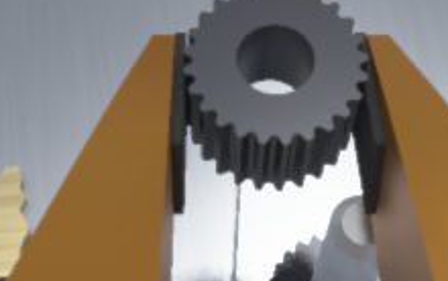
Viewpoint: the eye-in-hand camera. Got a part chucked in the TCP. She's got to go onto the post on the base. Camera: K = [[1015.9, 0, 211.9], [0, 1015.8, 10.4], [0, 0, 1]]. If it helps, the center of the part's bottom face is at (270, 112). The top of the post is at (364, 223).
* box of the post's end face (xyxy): [342, 201, 387, 245]
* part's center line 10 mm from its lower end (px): (273, 83)
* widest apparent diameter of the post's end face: 46 px
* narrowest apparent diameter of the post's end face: 42 px
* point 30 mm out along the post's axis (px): (394, 148)
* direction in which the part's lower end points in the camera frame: [0.00, 0.52, 0.85]
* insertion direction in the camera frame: [0.00, 0.51, 0.86]
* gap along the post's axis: 7.5 mm
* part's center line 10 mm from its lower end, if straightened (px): (273, 84)
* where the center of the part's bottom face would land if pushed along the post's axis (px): (267, 131)
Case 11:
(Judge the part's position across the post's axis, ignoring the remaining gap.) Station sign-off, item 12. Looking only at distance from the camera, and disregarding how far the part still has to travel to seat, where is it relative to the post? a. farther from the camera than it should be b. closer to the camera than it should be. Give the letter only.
a
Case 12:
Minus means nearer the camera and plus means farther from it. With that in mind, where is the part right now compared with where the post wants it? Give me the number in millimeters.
+11.1 mm
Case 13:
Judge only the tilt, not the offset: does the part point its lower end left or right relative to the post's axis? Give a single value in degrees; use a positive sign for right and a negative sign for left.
0
